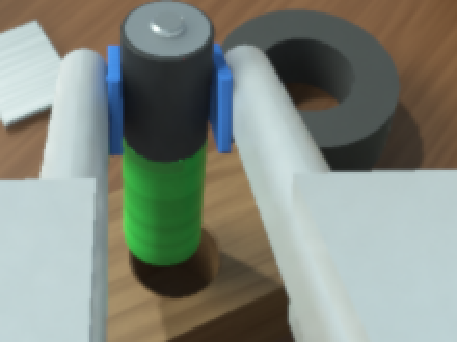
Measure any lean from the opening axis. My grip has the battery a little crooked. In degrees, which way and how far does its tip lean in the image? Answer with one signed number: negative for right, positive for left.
2°
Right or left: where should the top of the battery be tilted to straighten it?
left
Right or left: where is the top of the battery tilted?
right
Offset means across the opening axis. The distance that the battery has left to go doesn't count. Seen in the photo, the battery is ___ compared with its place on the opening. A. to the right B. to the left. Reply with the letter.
B
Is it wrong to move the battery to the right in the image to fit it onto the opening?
No
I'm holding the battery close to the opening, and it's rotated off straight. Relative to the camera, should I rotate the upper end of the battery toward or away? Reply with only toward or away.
toward
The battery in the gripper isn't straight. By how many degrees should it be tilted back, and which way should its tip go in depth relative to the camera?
6°, tip away from the camera
